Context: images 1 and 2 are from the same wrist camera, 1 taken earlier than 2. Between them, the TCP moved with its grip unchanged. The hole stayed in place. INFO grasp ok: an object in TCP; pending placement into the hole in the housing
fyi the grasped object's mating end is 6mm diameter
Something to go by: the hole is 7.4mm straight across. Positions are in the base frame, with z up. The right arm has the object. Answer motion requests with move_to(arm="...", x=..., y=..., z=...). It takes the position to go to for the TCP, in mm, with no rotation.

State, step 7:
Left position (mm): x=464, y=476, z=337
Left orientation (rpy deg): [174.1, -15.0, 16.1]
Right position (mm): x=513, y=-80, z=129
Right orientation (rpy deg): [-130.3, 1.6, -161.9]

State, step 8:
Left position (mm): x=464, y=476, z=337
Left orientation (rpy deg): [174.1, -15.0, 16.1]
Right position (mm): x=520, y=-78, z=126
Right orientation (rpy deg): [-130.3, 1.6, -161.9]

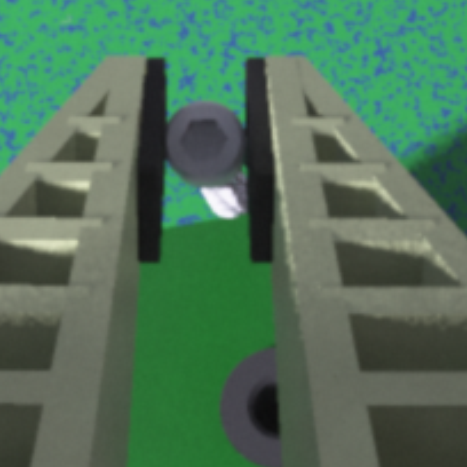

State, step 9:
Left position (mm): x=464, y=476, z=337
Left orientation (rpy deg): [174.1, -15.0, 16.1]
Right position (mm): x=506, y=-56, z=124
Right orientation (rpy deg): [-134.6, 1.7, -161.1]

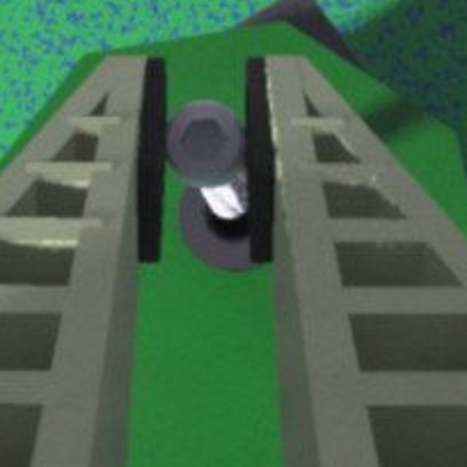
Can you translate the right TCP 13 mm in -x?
move_to(arm="right", x=493, y=-56, z=124)
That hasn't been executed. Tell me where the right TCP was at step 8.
x=520, y=-78, z=126
